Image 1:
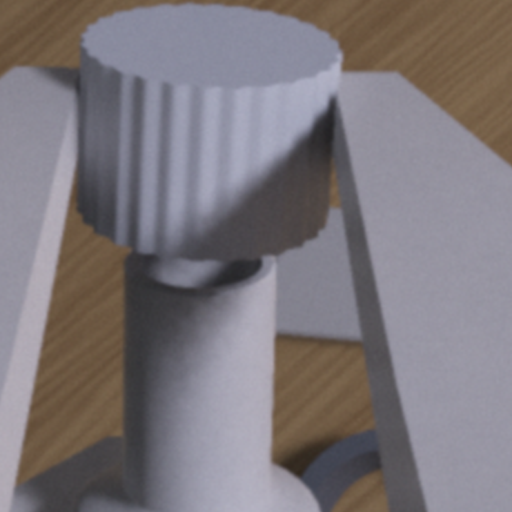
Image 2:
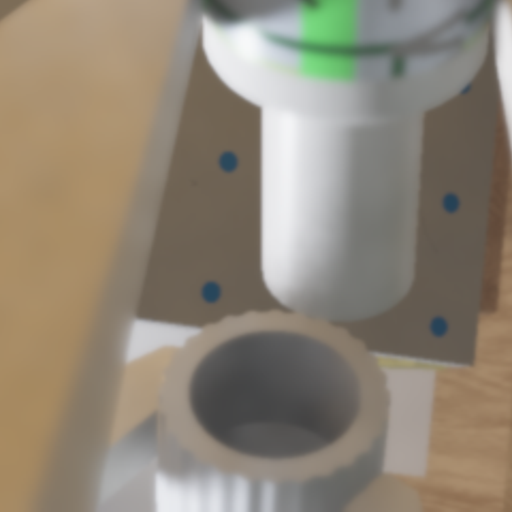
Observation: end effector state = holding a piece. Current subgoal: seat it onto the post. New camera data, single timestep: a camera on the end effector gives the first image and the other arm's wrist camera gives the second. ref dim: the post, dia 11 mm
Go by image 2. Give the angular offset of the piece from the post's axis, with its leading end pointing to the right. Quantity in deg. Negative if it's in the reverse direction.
2
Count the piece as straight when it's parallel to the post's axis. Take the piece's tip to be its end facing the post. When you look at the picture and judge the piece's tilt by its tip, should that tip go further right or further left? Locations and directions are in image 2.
The tip should go further left.
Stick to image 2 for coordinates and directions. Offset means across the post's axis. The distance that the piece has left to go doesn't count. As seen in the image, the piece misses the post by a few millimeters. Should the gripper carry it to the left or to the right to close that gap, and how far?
To the right, 4.5 mm
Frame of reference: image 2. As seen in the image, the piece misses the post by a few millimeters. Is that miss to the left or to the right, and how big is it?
To the left, 4.5 mm
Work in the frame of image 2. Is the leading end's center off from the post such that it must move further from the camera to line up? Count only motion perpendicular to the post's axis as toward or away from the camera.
Yes
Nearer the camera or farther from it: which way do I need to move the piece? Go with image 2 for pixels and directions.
Farther from it.
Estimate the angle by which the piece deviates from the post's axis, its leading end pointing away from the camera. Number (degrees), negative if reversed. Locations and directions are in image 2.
0
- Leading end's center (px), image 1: [202, 207]
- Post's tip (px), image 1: [199, 261]
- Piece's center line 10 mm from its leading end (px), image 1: [210, 66]
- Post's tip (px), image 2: [338, 270]
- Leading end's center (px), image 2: [275, 392]
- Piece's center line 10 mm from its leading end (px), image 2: [269, 486]
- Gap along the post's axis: 7.0 mm
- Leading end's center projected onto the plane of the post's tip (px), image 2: [275, 320]
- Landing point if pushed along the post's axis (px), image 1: [200, 303]
